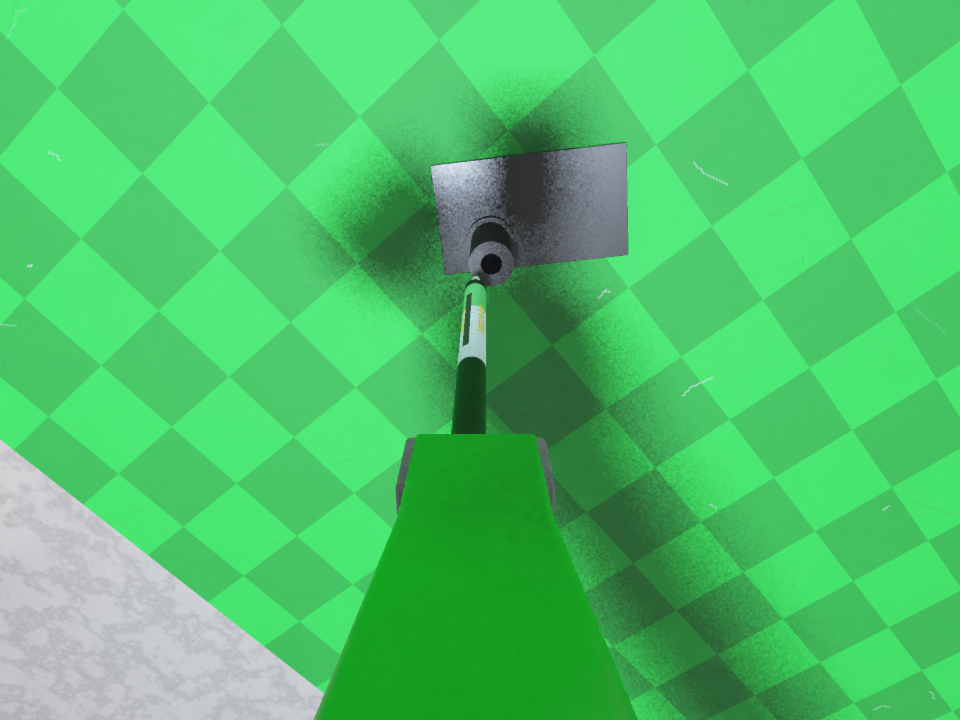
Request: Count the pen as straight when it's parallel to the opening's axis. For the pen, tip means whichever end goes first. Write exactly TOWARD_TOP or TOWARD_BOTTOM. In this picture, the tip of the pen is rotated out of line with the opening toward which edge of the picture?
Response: TOWARD_TOP
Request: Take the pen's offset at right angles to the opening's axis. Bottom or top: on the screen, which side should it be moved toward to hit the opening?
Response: top
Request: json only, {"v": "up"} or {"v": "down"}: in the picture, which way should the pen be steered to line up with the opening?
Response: {"v": "up"}
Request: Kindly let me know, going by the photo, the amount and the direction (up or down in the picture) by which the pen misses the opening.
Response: Down, 1.1 mm
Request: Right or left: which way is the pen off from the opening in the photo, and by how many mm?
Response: Left, 5.5 mm
